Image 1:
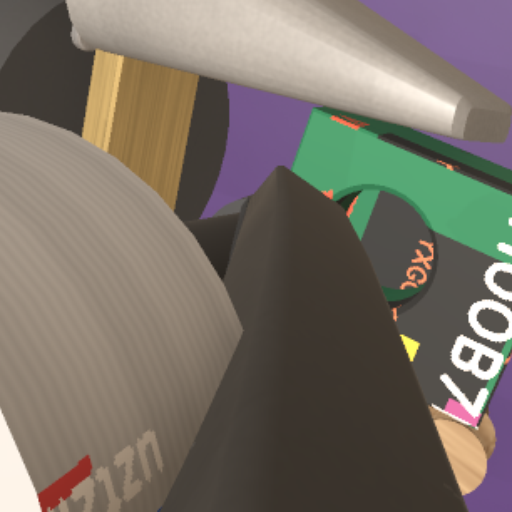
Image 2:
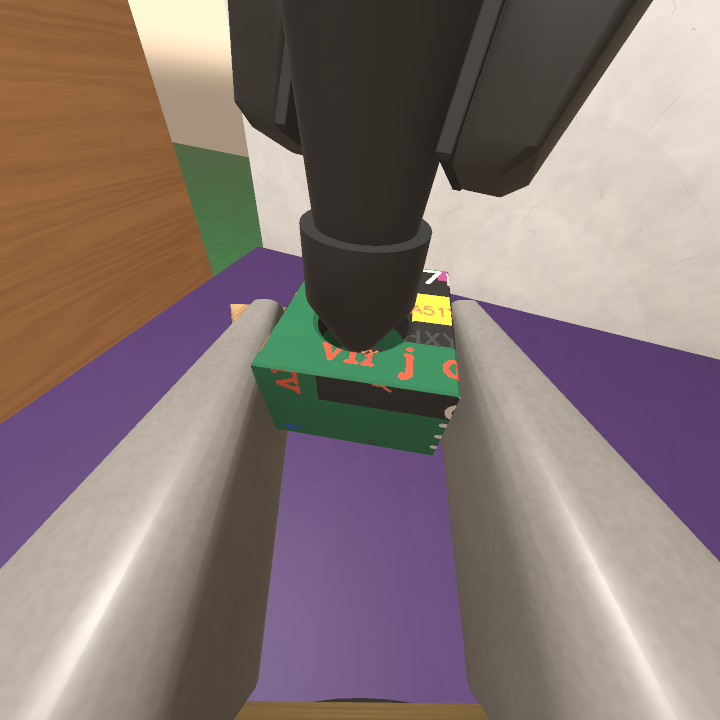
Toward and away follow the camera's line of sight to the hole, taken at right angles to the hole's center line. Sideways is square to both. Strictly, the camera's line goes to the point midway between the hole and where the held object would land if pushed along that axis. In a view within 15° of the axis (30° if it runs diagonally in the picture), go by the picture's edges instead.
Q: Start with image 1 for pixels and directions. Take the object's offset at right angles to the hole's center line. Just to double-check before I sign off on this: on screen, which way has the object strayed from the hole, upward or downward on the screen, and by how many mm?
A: Upward, 6 mm
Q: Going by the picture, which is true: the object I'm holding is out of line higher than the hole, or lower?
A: higher
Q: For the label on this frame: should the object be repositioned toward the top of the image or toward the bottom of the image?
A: Bottom
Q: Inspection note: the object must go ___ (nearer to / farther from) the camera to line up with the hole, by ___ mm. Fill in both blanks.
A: Nearer to, 5 mm
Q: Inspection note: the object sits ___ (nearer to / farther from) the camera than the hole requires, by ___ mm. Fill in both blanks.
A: Farther from, 5 mm
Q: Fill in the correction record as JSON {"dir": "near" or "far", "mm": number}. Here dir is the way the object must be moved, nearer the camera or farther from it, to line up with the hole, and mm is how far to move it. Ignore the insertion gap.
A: {"dir": "near", "mm": 5}
